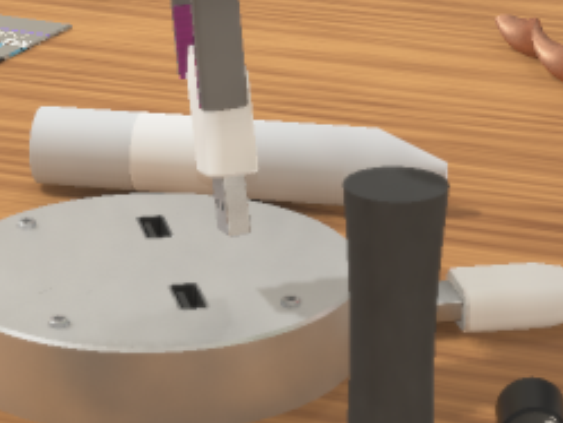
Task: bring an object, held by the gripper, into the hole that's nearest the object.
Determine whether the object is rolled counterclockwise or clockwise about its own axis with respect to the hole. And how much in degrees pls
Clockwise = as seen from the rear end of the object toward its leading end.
Counterclockwise, 1°

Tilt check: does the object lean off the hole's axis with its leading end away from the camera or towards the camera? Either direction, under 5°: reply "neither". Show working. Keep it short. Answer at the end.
If it were straight, the object would be seen about 69° from end-on
It's seen about 81° from end-on
Its rear end leans 81 - 69 = 12° away from the camera, so its leading end points towards the camera
Final answer: Towards
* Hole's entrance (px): (188, 296)
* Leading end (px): (234, 231)
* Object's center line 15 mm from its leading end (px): (226, 156)
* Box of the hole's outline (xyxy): [170, 283, 206, 309]
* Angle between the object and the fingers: 13°
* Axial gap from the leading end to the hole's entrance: 12.9 mm
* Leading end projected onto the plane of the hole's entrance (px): (234, 292)
